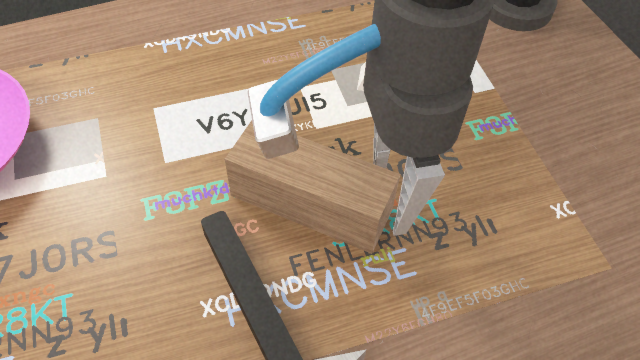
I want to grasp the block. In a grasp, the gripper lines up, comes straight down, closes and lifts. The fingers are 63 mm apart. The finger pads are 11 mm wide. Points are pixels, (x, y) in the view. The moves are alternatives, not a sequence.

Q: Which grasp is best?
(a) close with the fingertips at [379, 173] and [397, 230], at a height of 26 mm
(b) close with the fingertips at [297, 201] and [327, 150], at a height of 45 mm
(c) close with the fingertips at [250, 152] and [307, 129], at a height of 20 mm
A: (b)
